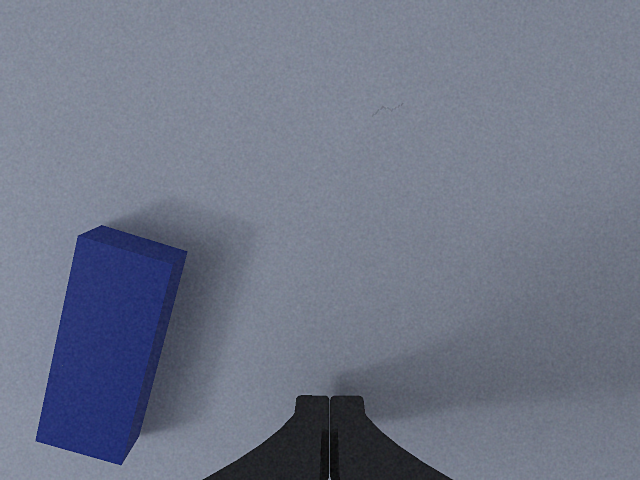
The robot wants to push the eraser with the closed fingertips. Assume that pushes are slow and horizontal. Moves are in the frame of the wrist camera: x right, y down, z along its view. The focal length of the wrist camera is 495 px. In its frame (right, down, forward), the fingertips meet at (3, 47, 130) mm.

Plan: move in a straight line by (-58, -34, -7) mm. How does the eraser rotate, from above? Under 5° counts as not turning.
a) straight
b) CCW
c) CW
b

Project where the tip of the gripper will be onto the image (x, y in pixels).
(97, 293)
